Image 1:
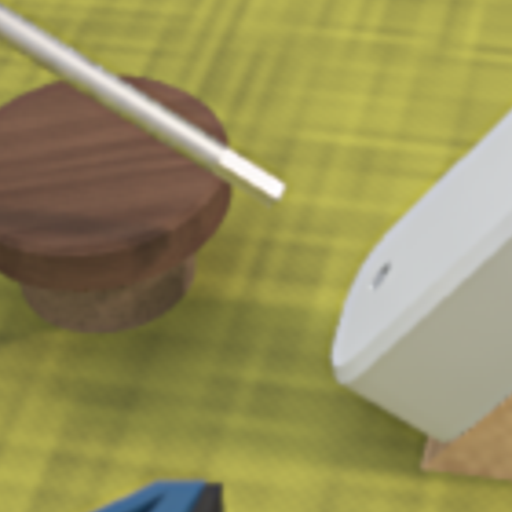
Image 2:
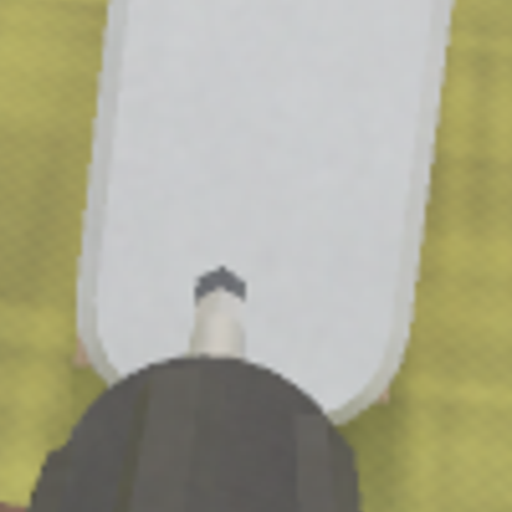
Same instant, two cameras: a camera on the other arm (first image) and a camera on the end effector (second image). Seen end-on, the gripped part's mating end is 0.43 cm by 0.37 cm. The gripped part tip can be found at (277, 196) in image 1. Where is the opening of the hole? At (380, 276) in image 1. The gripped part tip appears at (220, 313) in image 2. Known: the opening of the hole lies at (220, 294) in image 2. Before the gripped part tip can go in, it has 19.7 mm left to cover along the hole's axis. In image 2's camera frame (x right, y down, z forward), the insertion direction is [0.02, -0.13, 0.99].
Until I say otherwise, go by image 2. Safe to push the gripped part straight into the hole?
No. Twist the gripped part 7° clockwise, as seen from its back end. Move the gripped part 3 mm down in the image. Then guide it straight in.
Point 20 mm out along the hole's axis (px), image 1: (266, 204)
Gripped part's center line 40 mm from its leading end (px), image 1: (37, 45)
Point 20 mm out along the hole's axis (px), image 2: (215, 345)
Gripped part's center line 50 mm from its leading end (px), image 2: (205, 488)
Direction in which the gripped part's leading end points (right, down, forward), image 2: [0.02, -0.13, 0.99]
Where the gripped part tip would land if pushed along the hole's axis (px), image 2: (224, 265)
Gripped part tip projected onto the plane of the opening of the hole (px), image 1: (390, 266)
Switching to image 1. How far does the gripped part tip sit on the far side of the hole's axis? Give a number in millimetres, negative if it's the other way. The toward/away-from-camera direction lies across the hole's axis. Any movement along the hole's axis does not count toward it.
-2
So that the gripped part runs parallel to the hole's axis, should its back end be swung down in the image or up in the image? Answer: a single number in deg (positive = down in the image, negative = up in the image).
0
